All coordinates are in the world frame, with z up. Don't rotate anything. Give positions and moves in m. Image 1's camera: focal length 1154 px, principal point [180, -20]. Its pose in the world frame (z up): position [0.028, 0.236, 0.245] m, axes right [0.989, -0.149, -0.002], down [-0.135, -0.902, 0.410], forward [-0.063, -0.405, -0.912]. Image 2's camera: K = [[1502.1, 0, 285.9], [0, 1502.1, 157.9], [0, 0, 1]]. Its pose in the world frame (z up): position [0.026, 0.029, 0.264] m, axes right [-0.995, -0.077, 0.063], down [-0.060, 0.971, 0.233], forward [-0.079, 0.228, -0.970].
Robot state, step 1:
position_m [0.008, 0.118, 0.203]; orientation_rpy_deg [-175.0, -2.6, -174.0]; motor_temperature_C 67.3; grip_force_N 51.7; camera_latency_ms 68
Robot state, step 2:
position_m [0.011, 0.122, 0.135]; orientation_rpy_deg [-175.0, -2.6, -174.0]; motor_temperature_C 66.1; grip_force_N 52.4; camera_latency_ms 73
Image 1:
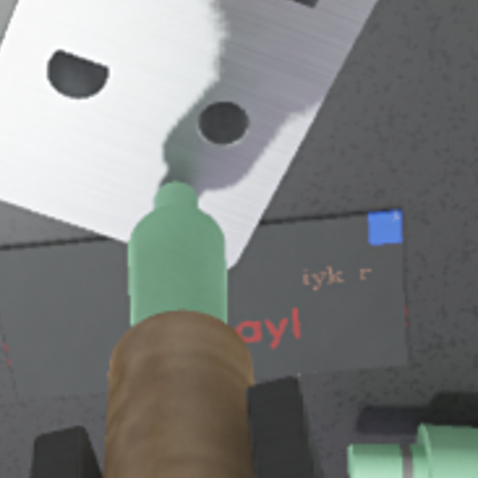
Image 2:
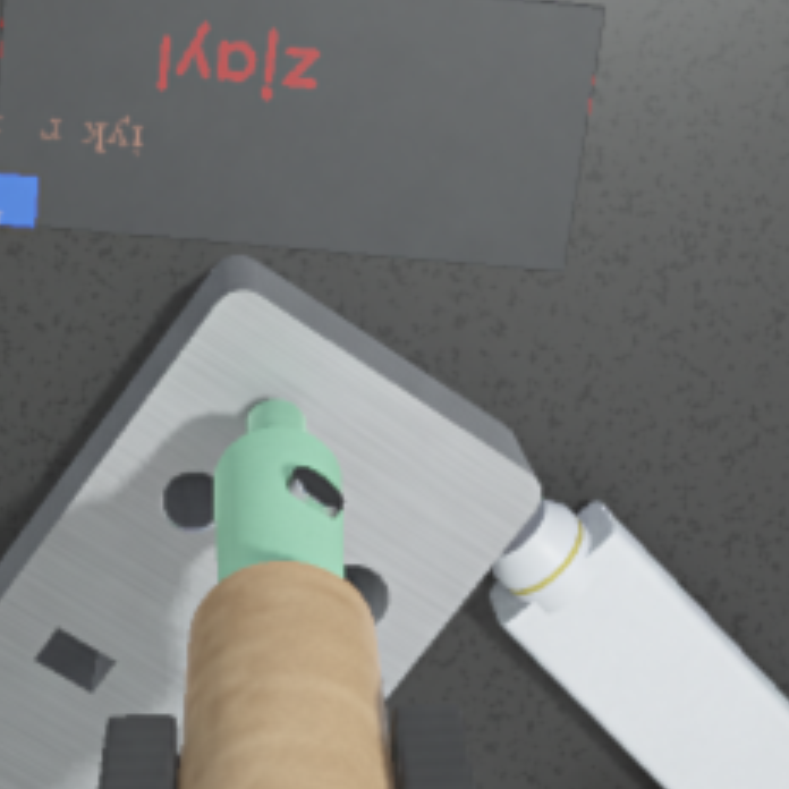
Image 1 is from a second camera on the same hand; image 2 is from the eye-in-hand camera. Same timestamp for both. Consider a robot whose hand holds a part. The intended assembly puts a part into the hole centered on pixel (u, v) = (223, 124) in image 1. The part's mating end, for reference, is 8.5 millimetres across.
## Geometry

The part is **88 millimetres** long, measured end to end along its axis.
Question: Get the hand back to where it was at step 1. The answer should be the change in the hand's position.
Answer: [-0.003, -0.004, 0.068]

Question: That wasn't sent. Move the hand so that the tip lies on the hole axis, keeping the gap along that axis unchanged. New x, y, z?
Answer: [0.022, 0.136, 0.135]
